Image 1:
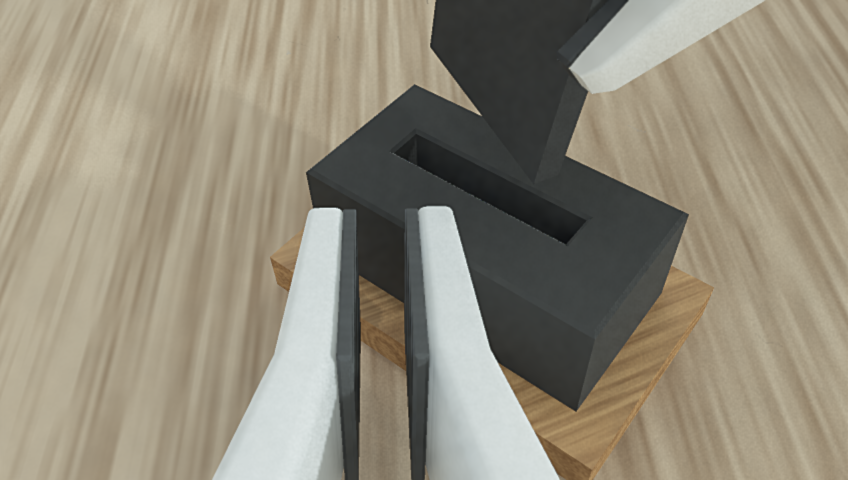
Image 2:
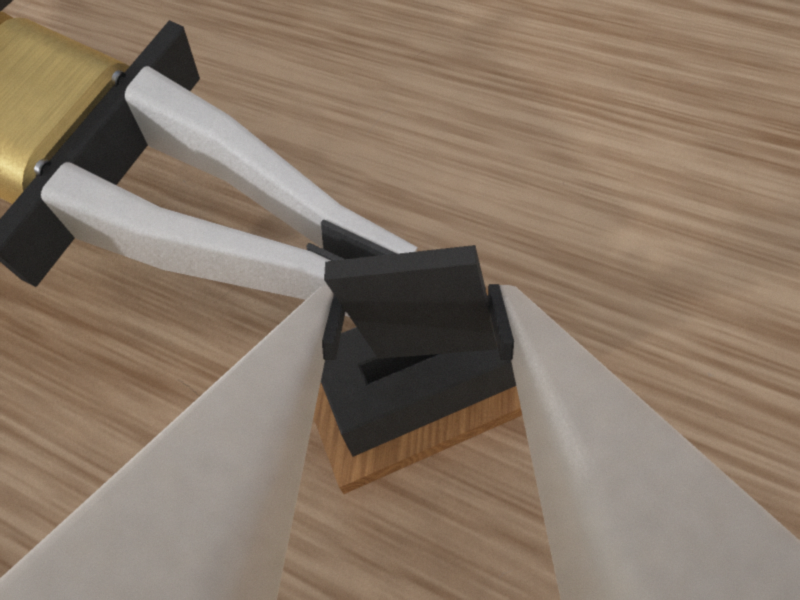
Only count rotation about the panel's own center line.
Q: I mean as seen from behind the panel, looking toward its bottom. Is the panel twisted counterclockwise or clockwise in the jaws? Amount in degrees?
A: 0°
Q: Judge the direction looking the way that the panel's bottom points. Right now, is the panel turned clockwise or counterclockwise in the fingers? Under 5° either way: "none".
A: none
